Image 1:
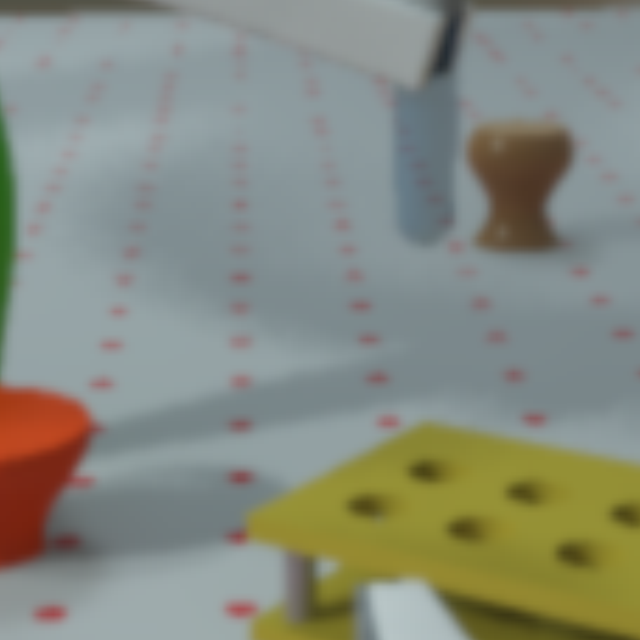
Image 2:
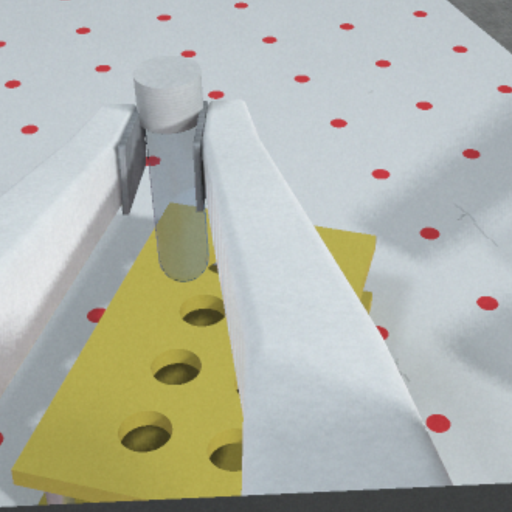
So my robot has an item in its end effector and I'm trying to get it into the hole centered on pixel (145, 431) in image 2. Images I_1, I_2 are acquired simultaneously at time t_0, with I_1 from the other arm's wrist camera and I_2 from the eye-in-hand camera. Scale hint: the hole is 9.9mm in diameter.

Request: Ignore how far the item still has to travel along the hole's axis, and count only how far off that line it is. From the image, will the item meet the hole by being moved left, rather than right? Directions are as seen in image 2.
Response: Yes
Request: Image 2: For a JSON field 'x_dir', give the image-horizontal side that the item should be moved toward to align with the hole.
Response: left
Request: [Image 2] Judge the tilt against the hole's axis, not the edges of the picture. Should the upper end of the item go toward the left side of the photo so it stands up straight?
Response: No
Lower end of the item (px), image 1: (424, 244)
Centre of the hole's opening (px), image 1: (438, 471)
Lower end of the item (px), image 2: (185, 275)
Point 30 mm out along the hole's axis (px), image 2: (135, 305)
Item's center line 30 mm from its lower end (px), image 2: (171, 120)
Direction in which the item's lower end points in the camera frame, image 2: [0.02, 0.85, 0.53]
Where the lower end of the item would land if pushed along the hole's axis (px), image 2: (193, 431)
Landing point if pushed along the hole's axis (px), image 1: (421, 490)
